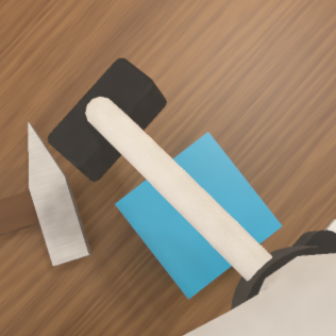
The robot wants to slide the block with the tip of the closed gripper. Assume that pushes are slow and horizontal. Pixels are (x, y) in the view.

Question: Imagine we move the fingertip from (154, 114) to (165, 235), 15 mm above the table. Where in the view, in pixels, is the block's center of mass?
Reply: (196, 217)

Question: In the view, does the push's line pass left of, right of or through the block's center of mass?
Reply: Left of it

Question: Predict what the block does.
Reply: It slides, and turns counterclockwise by about 30° (seen from above).
